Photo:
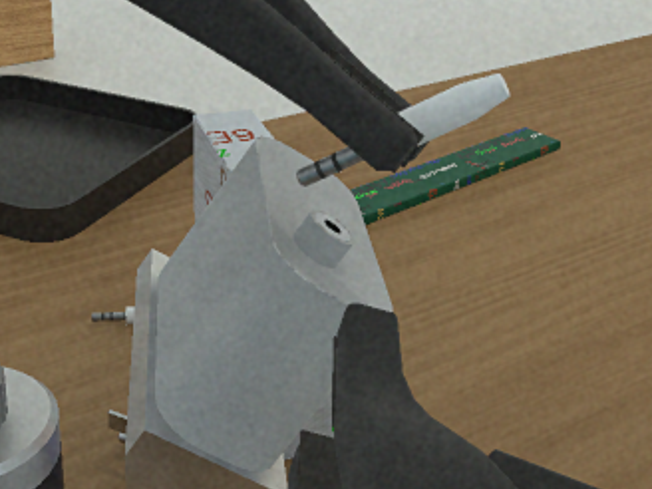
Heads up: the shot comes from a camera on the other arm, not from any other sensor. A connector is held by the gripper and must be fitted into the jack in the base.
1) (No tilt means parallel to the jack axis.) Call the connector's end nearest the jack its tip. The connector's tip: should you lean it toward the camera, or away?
toward

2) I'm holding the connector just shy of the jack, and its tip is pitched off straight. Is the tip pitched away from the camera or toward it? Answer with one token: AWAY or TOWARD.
AWAY

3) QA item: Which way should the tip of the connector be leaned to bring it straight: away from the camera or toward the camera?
The tip should be leaned 3.5° toward the camera.

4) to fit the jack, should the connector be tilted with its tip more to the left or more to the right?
right

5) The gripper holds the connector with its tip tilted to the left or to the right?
The tip is tilted to the left.

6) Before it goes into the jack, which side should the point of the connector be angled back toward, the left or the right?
It should be angled back toward the right.

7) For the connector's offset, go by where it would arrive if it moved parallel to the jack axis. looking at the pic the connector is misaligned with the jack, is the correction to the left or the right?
to the right

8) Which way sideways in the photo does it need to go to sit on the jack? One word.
right

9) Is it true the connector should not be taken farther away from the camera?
No
